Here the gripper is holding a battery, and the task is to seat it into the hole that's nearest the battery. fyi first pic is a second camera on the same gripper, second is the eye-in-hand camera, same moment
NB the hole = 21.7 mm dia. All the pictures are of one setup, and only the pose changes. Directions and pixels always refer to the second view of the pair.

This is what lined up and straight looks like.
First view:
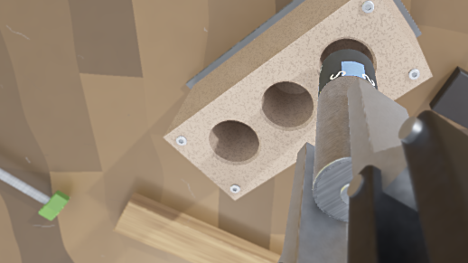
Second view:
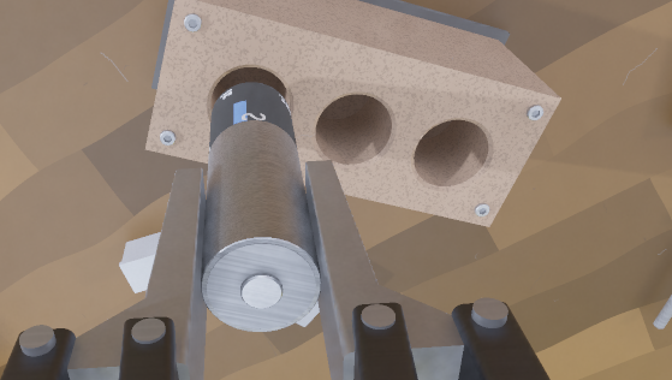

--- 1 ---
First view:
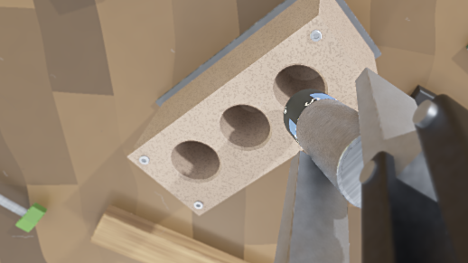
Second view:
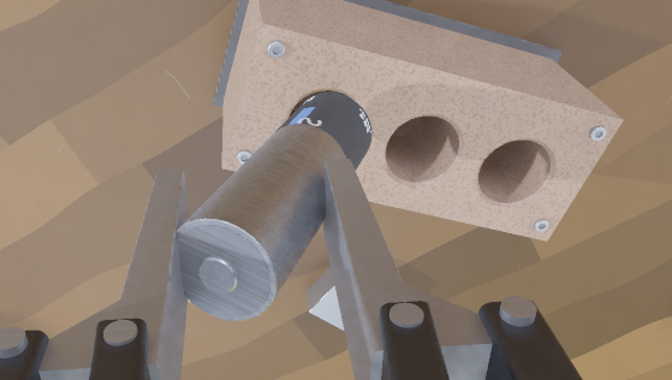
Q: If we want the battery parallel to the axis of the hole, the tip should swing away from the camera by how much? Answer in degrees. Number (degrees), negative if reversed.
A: -11
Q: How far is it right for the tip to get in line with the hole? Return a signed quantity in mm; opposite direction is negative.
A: -1.7
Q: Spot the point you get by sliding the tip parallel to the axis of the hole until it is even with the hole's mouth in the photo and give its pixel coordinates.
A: (325, 108)
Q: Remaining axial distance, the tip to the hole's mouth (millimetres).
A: 14.7 mm
